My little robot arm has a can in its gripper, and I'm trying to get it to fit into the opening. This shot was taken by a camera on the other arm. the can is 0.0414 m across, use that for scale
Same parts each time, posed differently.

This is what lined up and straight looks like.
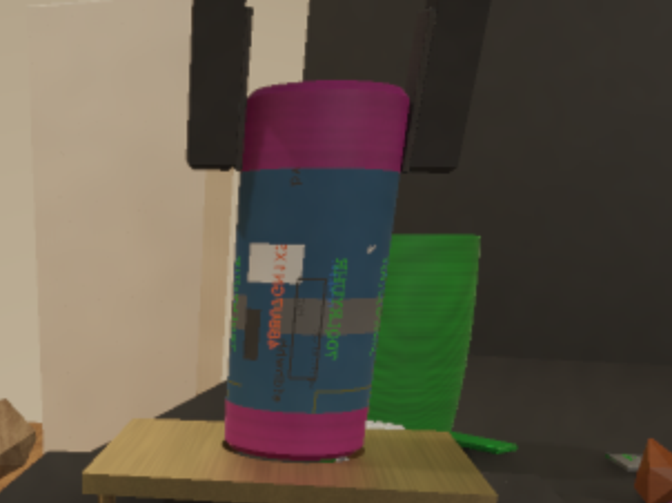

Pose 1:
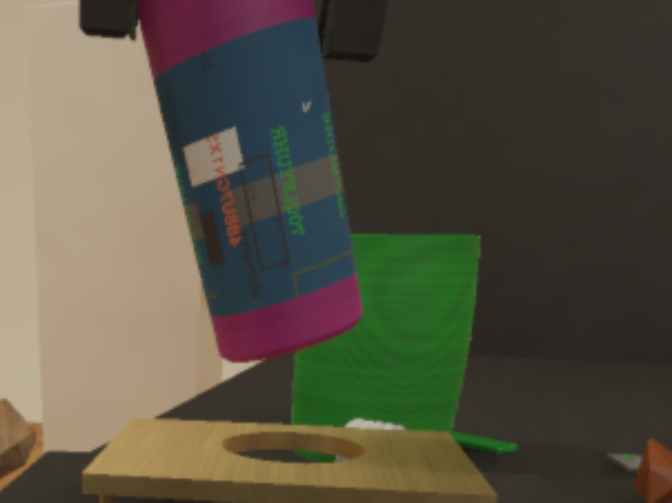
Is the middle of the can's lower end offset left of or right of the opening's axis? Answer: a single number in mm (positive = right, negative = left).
-3.2

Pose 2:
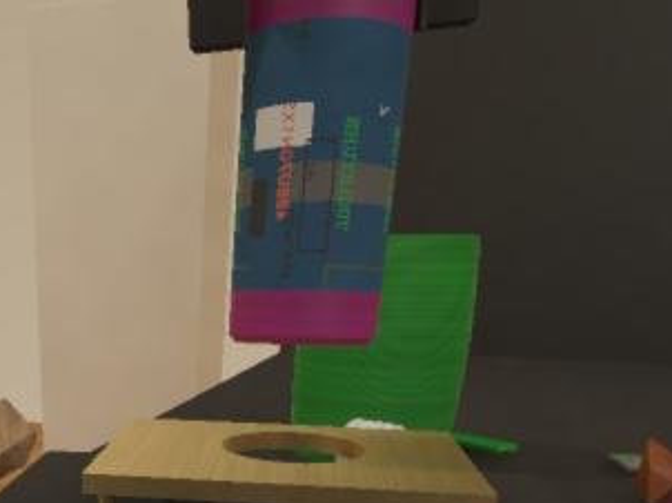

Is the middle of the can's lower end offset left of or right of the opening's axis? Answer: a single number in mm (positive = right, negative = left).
-0.5

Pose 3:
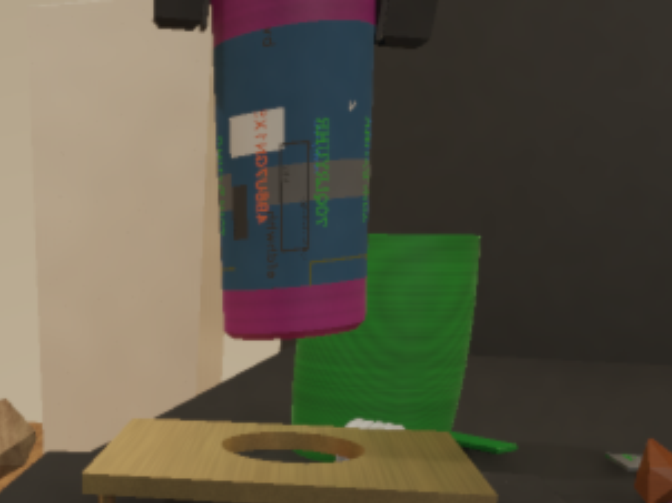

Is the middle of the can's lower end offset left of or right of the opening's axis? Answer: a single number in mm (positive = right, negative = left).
-2.8

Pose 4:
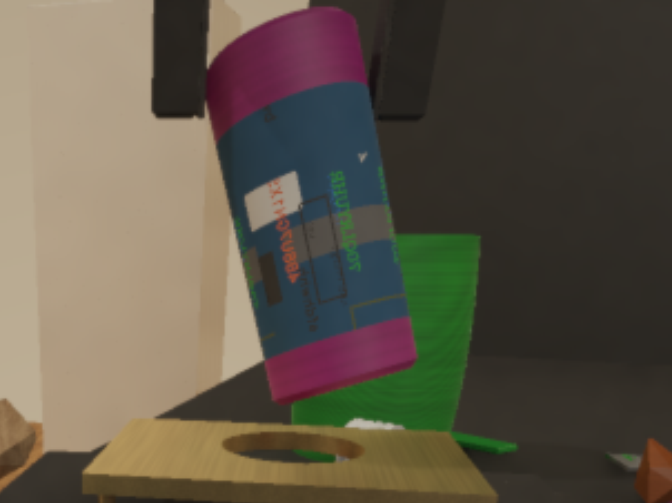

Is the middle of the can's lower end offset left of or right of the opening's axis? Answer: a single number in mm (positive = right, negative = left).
13.4

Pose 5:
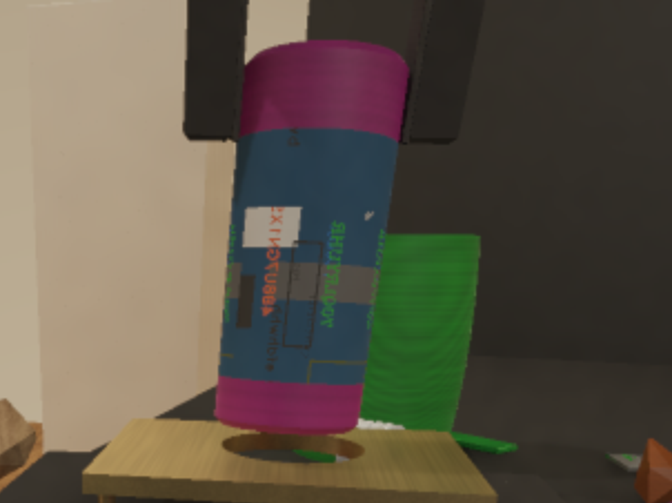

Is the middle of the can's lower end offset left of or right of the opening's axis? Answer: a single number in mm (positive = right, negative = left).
-2.8

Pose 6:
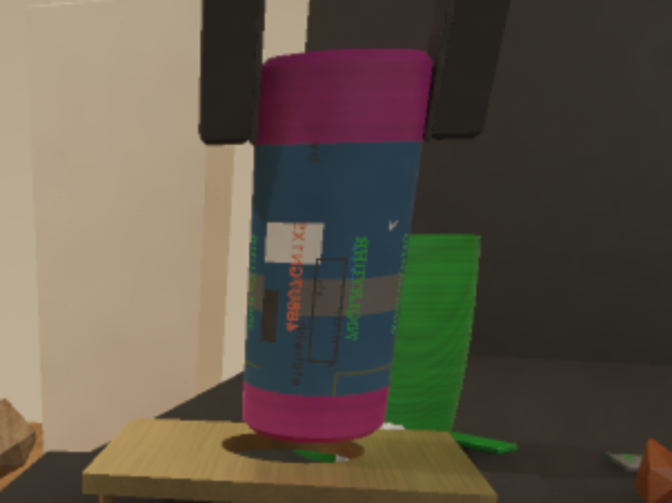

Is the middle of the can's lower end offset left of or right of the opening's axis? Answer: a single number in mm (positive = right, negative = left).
5.0

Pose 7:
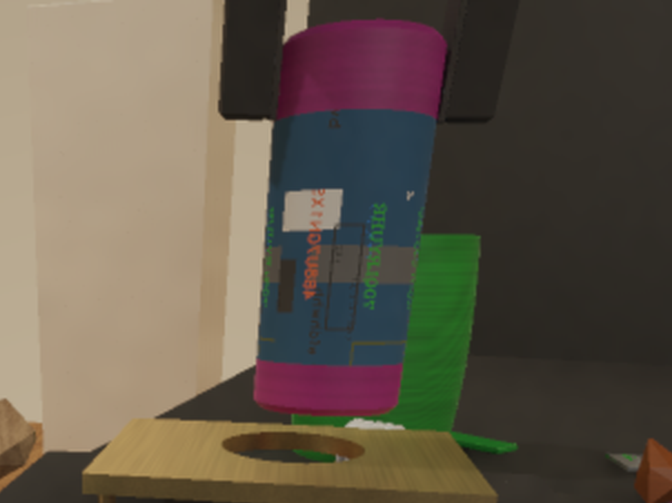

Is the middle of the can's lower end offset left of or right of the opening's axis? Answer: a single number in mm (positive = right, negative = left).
8.0
